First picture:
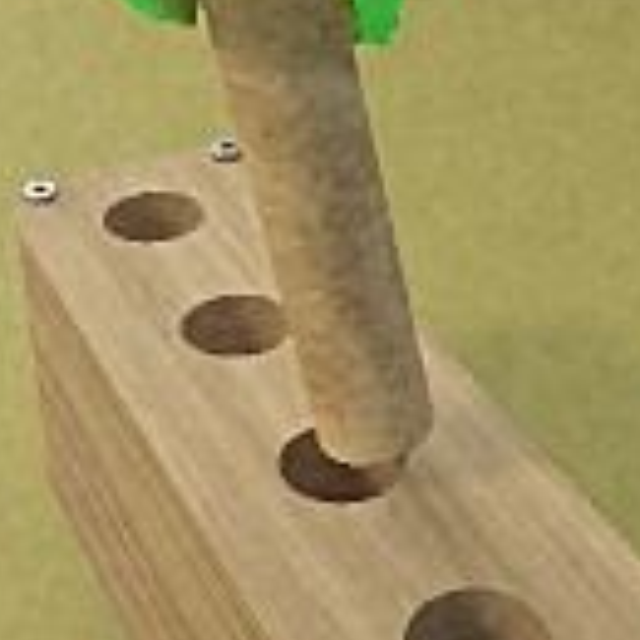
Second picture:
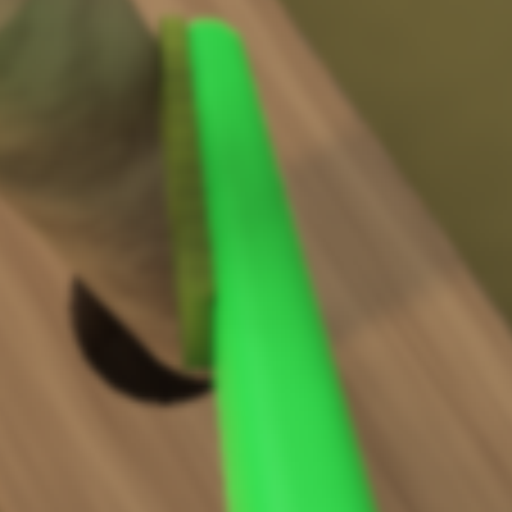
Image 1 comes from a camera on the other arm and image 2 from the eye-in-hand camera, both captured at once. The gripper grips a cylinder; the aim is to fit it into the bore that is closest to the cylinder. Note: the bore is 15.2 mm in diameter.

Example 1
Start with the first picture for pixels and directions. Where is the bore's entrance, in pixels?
(341, 461)
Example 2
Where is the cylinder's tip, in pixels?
(379, 439)
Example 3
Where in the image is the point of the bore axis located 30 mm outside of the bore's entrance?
(338, 244)
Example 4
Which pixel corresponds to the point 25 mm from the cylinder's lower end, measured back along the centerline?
(335, 260)
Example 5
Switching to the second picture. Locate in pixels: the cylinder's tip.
(217, 289)
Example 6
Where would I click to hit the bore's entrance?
(162, 305)
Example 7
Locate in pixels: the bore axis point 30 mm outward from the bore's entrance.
(151, 194)
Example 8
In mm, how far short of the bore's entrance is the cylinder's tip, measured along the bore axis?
3 mm
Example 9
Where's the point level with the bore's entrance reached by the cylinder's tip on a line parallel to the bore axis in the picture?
(217, 300)
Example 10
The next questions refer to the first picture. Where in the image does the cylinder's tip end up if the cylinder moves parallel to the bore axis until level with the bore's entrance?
(379, 462)
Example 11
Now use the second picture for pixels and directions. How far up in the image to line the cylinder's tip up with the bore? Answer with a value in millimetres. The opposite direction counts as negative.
0
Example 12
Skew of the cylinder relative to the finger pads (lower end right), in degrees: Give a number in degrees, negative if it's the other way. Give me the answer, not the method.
15
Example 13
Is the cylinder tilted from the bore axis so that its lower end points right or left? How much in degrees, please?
11° right
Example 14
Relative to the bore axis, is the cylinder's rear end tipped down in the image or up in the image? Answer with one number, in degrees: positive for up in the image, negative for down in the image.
-1
